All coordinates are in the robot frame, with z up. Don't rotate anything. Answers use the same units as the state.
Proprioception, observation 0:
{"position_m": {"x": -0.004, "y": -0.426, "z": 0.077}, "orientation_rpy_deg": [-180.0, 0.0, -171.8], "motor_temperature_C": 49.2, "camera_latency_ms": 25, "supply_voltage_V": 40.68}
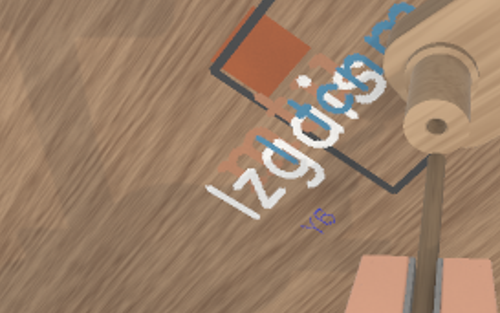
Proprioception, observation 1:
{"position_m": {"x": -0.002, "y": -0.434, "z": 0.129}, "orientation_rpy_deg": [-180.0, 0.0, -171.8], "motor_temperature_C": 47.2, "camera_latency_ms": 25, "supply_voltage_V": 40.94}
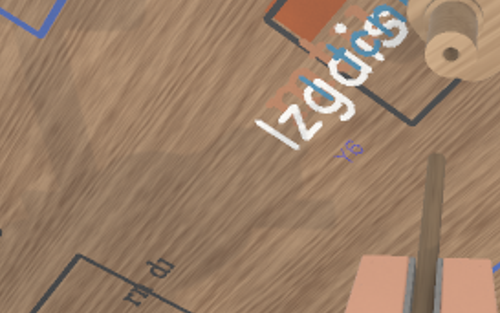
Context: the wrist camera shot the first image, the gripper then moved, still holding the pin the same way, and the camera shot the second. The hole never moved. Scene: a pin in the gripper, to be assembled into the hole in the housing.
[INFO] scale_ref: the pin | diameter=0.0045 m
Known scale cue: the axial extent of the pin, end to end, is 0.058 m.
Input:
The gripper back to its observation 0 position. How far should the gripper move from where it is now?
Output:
{"x": -0.002, "y": 0.008, "z": -0.052}
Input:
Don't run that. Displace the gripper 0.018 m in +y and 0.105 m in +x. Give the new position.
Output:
{"x": 0.103, "y": -0.416, "z": 0.129}
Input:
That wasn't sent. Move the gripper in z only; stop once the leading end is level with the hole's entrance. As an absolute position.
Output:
{"x": -0.002, "y": -0.434, "z": 0.078}
